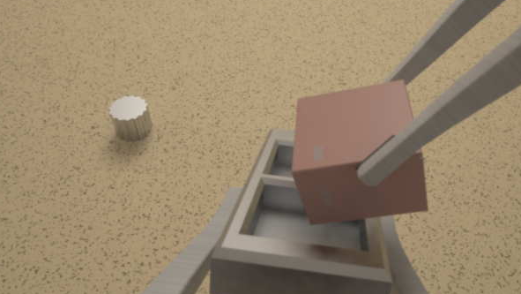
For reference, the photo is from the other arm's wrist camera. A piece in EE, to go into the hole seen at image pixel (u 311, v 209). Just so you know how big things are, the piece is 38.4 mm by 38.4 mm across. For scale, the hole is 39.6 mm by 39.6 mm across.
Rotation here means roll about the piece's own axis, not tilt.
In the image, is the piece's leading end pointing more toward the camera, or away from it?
away
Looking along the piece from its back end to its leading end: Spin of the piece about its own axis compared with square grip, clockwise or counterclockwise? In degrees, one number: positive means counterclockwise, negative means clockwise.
-6
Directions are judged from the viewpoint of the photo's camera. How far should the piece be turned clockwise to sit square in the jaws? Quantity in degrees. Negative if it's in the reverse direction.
-6
